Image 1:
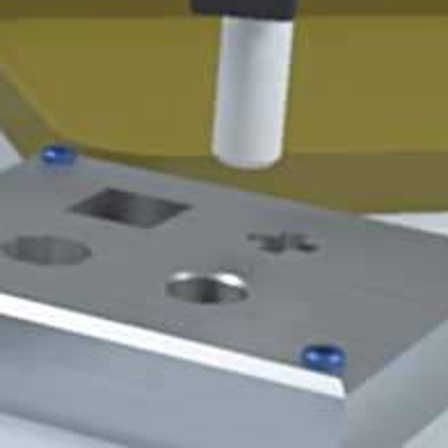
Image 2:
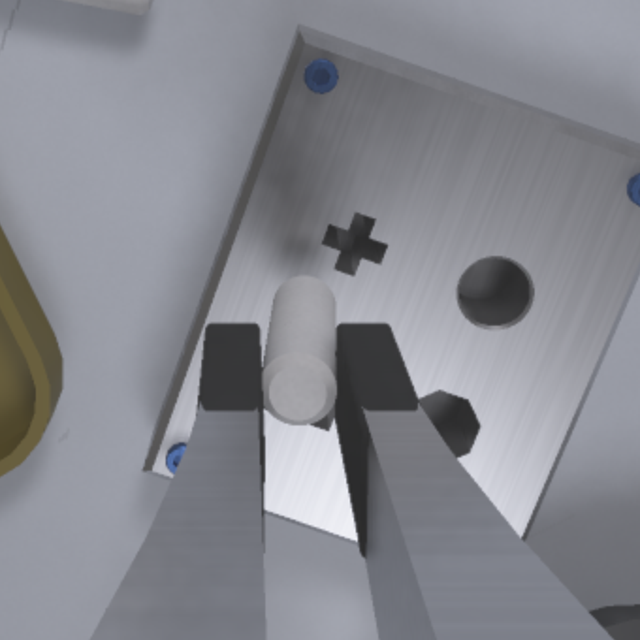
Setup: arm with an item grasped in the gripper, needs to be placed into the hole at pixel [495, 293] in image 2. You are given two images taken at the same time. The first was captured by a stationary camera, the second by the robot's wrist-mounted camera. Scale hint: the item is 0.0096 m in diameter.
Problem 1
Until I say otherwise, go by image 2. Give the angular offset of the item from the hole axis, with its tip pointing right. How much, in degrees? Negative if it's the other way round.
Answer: 2
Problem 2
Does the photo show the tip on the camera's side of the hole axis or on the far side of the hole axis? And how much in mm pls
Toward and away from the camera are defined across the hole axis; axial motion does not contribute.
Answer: camera's side, 10.9 mm
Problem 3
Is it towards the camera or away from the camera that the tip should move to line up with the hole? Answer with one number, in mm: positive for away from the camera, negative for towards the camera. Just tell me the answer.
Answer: 10.9
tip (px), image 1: (245, 161)
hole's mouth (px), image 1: (206, 288)
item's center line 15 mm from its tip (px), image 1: (254, 57)
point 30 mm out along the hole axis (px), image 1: (224, 68)
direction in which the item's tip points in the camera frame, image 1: [-0.05, 0.94, 0.33]
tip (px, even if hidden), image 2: (304, 303)
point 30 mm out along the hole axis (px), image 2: (540, 367)
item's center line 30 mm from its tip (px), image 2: (298, 384)
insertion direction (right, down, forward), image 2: [0.04, -0.16, 0.99]
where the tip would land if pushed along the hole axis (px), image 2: (303, 285)
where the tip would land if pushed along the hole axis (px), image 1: (240, 220)
